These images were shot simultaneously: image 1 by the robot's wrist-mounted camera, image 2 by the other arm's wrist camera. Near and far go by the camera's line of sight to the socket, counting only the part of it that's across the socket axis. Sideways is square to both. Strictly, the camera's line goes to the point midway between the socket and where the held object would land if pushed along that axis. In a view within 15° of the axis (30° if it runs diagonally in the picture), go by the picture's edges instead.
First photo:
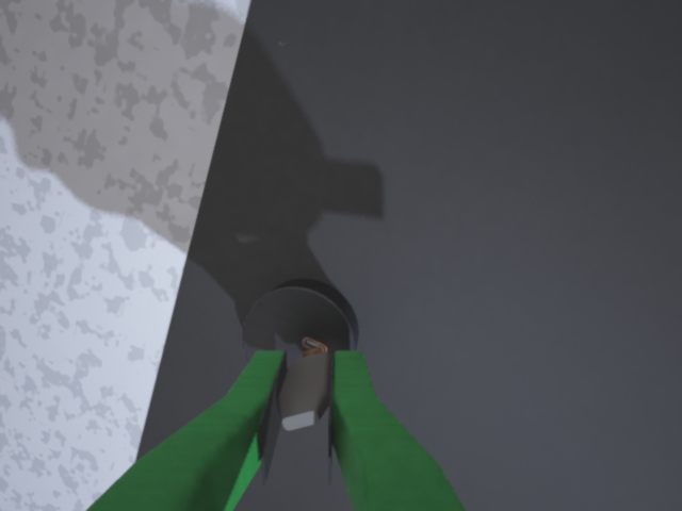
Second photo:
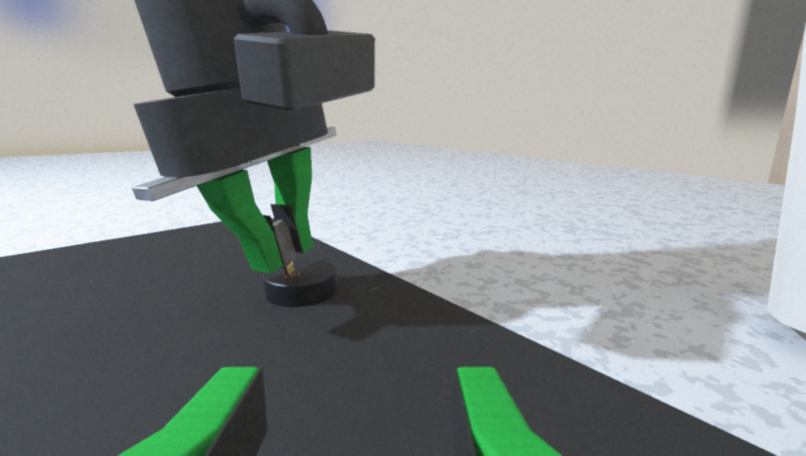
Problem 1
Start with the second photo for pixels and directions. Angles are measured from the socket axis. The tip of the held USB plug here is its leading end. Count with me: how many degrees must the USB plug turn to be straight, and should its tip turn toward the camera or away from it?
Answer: 4 degrees, toward the camera.
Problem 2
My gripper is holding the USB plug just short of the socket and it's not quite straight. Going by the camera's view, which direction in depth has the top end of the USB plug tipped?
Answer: Toward the camera
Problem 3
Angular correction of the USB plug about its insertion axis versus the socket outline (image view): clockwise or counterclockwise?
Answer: clockwise
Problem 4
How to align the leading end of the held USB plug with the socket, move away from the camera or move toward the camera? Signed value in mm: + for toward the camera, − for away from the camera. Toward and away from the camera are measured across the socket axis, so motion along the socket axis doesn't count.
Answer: 2
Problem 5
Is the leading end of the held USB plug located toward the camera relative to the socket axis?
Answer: no
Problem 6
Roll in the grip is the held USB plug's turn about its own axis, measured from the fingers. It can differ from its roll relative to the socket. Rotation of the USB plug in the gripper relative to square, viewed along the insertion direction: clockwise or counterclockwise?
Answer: Counterclockwise
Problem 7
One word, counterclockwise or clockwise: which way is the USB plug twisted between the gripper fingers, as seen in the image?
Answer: counterclockwise
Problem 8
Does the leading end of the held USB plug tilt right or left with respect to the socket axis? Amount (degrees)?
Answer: right, 9 deg
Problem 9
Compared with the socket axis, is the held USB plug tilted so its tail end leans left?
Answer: yes
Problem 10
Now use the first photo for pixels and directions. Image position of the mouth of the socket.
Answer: (314, 345)
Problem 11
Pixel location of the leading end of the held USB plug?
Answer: (312, 351)
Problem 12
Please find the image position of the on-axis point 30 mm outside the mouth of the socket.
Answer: (284, 398)
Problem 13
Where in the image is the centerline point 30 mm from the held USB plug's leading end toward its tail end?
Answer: (301, 414)
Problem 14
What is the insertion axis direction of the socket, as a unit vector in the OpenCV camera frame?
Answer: [0.17, -0.15, 0.97]
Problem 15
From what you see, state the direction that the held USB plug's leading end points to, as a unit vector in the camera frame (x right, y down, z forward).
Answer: [0.00, -0.21, 0.98]
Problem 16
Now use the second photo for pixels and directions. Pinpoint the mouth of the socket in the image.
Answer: (292, 274)
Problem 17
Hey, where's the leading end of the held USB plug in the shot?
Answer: (290, 272)
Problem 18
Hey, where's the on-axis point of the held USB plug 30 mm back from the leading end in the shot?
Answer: (277, 226)
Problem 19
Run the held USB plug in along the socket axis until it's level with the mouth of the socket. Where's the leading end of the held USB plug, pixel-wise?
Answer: (290, 273)
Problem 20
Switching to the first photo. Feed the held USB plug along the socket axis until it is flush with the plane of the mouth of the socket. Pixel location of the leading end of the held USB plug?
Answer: (313, 350)
